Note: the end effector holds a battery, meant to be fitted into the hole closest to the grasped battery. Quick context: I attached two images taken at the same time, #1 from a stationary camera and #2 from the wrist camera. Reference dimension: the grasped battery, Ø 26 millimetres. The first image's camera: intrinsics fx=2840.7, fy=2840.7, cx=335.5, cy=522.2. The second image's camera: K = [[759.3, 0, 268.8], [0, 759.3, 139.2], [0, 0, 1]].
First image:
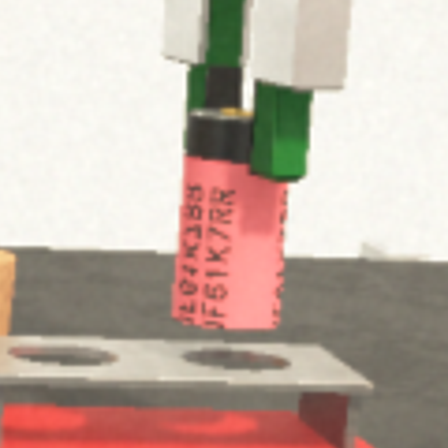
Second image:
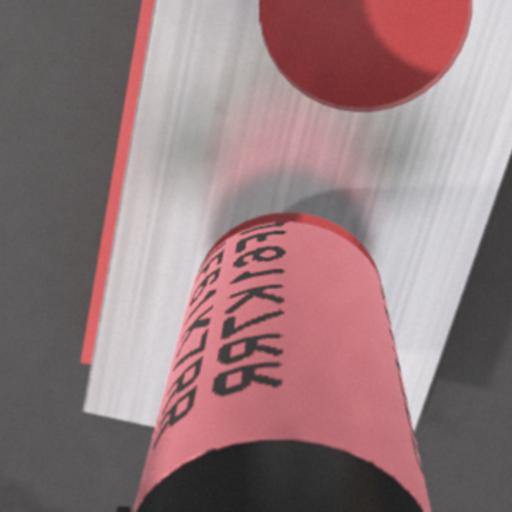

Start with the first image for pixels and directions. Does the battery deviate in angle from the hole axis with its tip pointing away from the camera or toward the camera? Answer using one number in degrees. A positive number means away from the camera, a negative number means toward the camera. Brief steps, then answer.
If it were straight, the battery would be seen about 81° from end-on
It's seen about 81° from end-on
Its back end leans 81 - 81 = 0°
=> 0
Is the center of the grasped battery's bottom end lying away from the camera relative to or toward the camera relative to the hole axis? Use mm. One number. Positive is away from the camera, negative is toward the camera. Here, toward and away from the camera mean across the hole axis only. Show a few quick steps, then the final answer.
The first image: tip at [225, 321], hole at [236, 359]
The second image: tip at [287, 310], hole at [288, 298]
Let g be the gap along the axis, d the offset away from the first image's camera, and s the offset to the right in the first image
s ≈ -3.4 mm
In the first image it looks 9.2 mm out along the axis: 0.98 g + 0.17 d = 9.2
In the second image it looks -0.1 mm across the axis (right is positive): 0.91 d - 0.43 s = -0.1
Solving: g = 9.7 mm, d = -1.7 mm
=> -1.7
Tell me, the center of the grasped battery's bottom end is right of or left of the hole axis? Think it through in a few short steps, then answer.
Tip at [225, 321], hole at [236, 359]
Gap along the axis ≈ 9.7 mm
Pushed straight in, it lands at [222, 360]
Its miss has a component of 13.8 px left
Scale that way ≈ 4.08 px/mm
Offset = 13.8 / 4.08 = 3.4 mm
=> Left
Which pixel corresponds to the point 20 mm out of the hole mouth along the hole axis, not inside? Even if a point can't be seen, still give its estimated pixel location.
[242, 279]
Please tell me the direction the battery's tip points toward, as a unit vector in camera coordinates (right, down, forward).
[-0.08, 0.97, 0.22]
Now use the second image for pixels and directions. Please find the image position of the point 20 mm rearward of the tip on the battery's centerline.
[284, 409]
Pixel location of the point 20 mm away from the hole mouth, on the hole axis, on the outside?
[285, 383]
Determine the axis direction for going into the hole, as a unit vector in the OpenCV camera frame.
[0.04, -0.31, 0.95]
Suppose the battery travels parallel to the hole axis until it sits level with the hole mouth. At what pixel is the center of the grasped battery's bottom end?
[288, 275]
